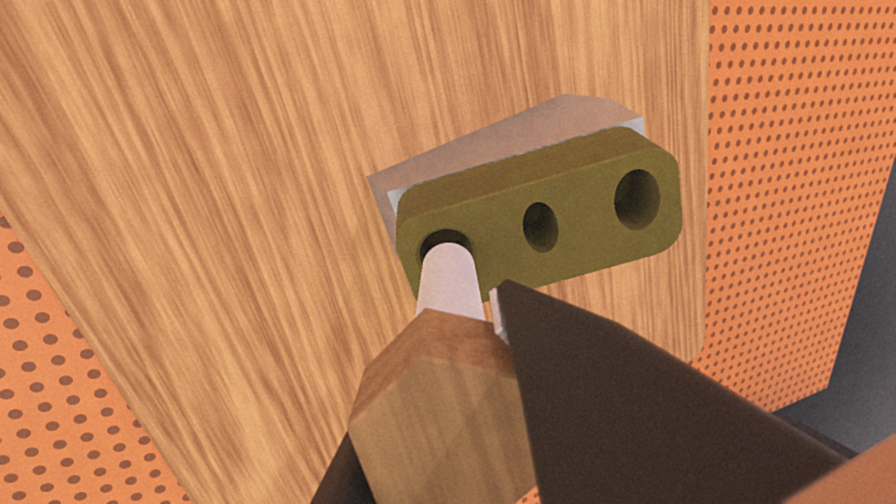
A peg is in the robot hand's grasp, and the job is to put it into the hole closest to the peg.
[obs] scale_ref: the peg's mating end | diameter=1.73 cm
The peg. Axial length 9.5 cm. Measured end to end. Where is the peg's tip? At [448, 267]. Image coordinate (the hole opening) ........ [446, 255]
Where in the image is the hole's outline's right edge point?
[473, 251]

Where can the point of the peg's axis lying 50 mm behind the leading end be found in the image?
[450, 329]

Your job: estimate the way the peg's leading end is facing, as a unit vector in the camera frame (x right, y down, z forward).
[-0.02, -0.27, 0.96]

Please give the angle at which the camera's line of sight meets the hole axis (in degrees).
28°

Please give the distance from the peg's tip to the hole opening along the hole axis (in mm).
8.9 mm

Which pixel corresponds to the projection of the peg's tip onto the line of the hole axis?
[448, 267]

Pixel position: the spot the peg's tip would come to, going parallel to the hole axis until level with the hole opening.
[446, 254]

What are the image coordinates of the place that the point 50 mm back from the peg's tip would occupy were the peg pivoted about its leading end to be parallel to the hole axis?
[462, 366]

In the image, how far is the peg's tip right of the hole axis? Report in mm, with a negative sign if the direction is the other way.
0.1

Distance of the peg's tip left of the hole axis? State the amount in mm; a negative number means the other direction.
-0.1

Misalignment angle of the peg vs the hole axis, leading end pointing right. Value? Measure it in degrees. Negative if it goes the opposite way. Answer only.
2

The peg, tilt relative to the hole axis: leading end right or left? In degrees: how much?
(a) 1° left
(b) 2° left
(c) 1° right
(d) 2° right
d

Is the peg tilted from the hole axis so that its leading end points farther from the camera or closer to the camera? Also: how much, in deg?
Farther, 12°

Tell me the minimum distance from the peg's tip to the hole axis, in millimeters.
0.2 mm
